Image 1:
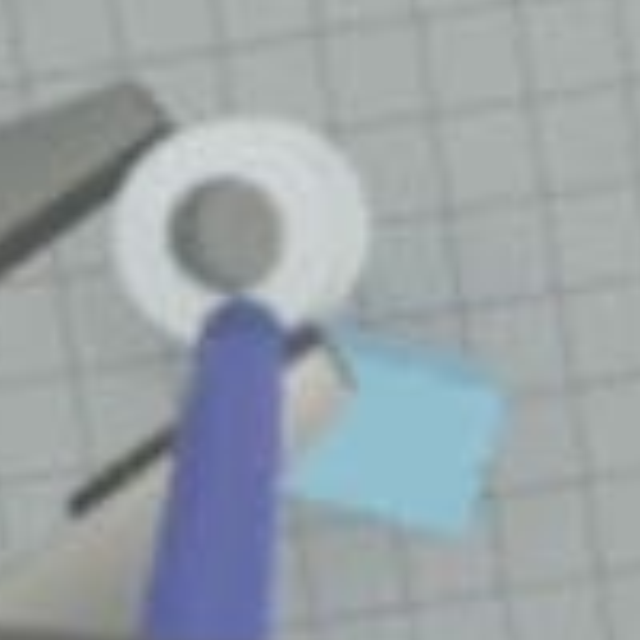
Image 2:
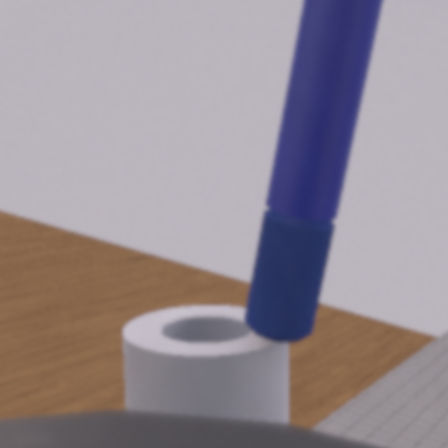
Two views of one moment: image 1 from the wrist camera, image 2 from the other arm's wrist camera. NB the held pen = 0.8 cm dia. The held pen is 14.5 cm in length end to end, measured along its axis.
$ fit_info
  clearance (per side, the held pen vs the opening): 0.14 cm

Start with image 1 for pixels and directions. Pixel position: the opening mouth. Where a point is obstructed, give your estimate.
(224, 235)
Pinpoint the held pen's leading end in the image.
(242, 337)
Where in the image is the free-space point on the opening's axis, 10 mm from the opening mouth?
(213, 237)
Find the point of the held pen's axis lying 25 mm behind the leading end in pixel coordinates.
(232, 411)
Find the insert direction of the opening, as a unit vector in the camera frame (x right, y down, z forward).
[0.08, 0.00, 1.00]
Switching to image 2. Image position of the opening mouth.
(206, 328)
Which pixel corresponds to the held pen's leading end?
(276, 332)
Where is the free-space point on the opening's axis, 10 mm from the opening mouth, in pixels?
(205, 245)
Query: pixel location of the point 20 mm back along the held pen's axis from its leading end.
(311, 160)
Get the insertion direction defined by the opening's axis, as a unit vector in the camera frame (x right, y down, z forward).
[0.00, 0.97, 0.25]
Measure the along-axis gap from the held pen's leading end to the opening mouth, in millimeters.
0.7
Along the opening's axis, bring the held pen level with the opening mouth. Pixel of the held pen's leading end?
(276, 338)
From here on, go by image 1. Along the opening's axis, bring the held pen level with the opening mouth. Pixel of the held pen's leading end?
(242, 336)
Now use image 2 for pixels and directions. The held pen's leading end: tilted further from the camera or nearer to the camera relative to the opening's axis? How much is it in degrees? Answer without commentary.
3.7° further
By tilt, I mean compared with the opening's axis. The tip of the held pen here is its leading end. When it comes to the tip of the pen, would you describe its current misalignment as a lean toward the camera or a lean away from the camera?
Away
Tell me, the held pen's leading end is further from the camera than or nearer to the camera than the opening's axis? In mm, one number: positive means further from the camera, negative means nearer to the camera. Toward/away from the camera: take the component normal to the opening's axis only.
-4.0
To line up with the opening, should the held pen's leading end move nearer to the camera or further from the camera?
further
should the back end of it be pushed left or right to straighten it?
left
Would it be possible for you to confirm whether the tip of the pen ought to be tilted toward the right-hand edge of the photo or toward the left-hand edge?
It ought to be tilted toward the right-hand edge.
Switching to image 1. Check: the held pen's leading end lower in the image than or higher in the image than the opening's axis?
lower
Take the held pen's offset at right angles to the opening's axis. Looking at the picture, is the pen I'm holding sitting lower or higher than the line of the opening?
lower
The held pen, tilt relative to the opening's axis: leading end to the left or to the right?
left
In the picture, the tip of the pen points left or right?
left
